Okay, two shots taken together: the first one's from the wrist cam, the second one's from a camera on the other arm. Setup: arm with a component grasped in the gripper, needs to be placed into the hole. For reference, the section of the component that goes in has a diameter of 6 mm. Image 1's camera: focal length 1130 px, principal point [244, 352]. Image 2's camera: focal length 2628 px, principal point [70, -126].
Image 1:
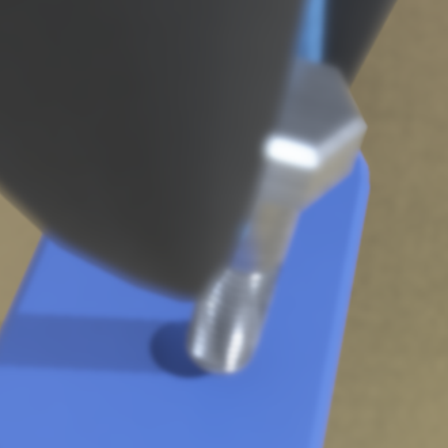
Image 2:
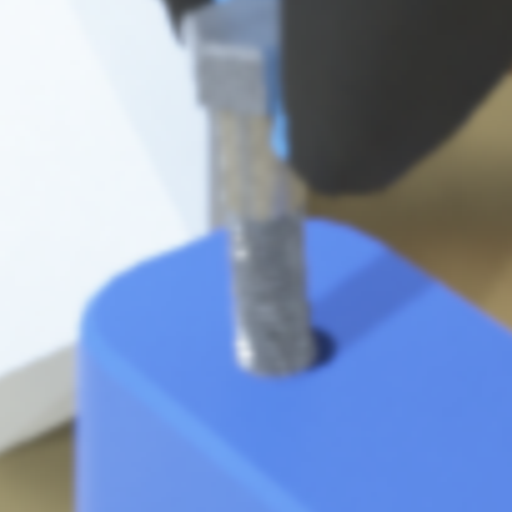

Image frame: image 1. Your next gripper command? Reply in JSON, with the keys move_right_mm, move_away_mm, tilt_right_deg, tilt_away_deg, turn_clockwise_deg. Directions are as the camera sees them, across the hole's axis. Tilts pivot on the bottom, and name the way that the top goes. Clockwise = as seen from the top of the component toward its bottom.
{"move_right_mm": -2.7, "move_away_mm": -0.5, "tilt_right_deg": -3, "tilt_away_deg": 4, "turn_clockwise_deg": 0}
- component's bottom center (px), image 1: [219, 346]
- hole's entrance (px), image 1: [187, 348]
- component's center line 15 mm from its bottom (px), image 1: [251, 234]
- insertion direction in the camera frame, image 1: [-0.13, 0.62, 0.77]
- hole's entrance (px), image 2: [296, 347]
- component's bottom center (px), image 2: [275, 358]
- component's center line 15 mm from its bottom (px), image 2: [263, 187]
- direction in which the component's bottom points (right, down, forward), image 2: [0.09, 0.91, 0.39]
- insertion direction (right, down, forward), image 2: [0.00, 0.91, 0.42]
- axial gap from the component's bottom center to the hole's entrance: 0.4 mm
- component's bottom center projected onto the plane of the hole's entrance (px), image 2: [275, 363]
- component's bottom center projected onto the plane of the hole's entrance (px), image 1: [219, 349]
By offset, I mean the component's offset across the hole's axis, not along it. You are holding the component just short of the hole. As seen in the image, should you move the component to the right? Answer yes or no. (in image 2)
Yes
